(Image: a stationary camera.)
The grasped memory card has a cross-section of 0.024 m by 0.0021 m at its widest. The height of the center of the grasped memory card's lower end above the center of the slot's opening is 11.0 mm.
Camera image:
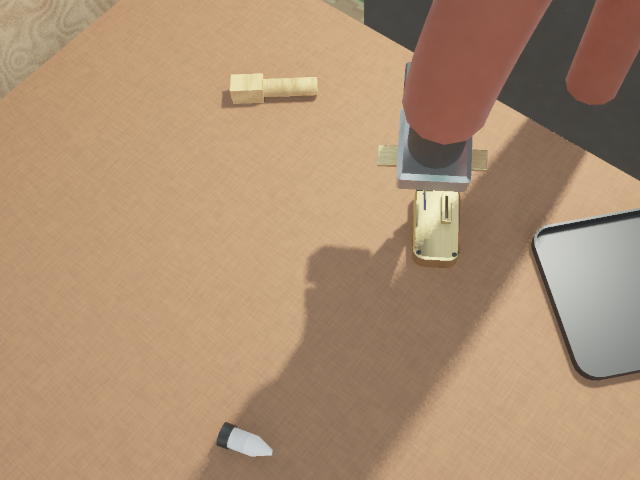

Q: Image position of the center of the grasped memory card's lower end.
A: (425, 199)

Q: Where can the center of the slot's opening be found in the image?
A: (446, 206)

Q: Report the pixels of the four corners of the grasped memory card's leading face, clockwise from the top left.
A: (424, 188), (426, 188), (426, 210), (423, 210)

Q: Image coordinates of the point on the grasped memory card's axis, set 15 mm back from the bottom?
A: (425, 191)

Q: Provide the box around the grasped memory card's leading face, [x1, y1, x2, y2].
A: [423, 188, 426, 210]

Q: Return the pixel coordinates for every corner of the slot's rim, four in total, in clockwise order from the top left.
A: (445, 195), (448, 195), (448, 218), (445, 218)

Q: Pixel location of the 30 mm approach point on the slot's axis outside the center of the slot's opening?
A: (450, 190)

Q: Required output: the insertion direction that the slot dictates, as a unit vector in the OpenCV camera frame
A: [0.05, 0.44, 0.90]

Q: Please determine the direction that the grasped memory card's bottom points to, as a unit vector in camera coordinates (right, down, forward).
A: [0.15, 0.45, 0.88]

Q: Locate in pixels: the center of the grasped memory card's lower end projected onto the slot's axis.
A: (448, 201)

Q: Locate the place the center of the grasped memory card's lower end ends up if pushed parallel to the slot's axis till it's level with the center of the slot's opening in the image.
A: (424, 205)

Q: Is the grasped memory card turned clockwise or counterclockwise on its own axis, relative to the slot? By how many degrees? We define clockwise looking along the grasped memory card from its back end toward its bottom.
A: 0 deg

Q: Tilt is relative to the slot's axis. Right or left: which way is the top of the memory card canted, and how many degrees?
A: Left, 5 degrees
